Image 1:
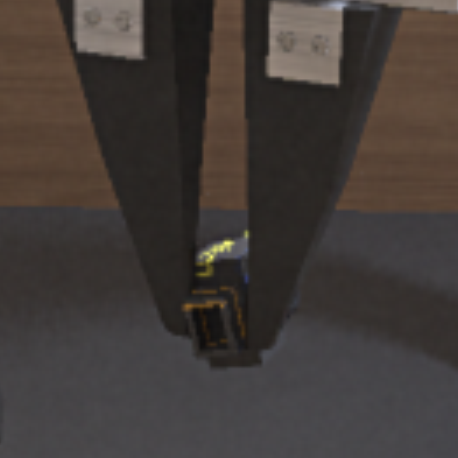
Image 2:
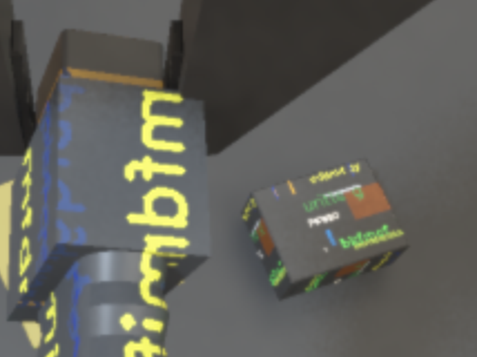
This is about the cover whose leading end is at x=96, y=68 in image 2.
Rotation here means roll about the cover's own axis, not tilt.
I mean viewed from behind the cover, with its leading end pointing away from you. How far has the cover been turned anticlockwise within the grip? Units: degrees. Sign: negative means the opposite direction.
-14.6
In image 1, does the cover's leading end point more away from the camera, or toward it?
toward
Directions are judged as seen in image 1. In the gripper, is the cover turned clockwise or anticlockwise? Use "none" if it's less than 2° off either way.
anticlockwise
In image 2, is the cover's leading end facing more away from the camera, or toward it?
away
